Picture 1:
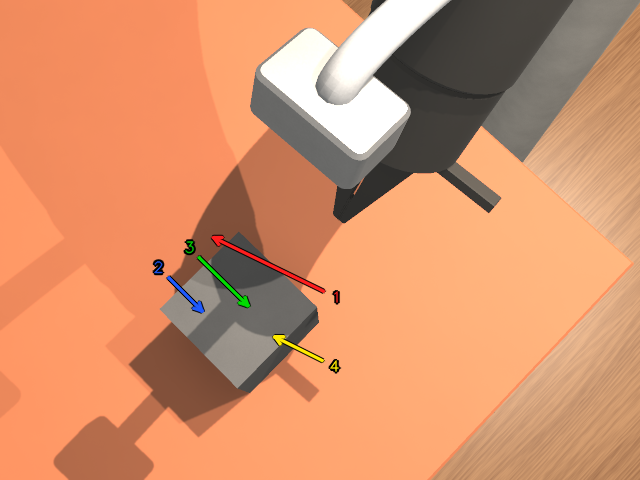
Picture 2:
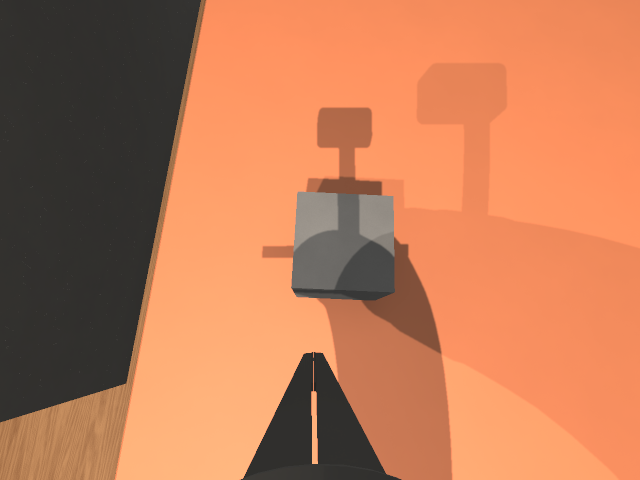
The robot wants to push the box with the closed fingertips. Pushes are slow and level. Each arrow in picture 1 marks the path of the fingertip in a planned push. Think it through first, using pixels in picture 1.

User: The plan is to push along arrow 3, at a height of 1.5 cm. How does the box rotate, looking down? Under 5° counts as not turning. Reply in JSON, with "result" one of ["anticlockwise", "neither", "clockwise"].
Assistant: Center of mass: (244, 316)
Path: (199, 257) to (247, 305)
Looking along the push, its line passes 0.7 cm left of the center of mass.
Pushing on the left turns it clockwise.
Answer: {"result": "clockwise"}
